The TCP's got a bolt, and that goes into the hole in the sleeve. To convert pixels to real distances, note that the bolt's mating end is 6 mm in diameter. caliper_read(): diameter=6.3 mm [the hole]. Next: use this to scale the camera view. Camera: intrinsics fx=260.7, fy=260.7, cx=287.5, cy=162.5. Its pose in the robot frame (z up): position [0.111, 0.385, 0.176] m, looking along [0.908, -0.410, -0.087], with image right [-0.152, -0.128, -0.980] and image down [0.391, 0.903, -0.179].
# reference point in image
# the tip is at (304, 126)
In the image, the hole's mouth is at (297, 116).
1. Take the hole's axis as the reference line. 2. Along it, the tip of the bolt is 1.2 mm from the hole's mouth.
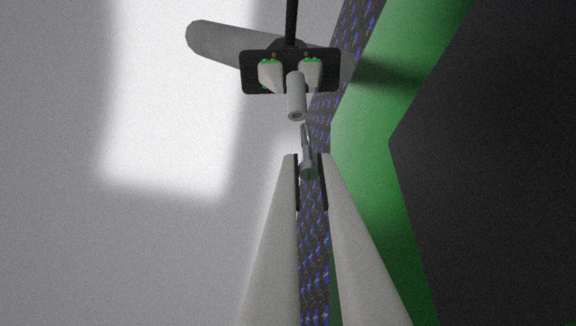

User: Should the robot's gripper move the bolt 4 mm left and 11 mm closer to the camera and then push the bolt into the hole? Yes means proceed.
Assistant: No. Swing the bolt's rear end 23.5 degrees farther from the camera, pivoting on its tip. Then make that move, and slide it straight in.
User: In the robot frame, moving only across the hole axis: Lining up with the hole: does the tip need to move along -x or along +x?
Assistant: -x
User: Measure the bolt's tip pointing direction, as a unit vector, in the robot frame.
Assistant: [0.39, -0.92, 0.07]
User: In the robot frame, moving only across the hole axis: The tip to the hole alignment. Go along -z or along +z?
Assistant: +z
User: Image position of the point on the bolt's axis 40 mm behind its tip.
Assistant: (308, 169)
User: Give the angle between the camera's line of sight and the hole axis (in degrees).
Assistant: 57.0 degrees
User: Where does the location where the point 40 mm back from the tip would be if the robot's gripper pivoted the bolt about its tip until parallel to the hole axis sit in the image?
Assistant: (308, 184)
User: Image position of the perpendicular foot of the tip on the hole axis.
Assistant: (297, 117)
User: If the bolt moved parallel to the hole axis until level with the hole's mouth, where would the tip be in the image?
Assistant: (304, 124)
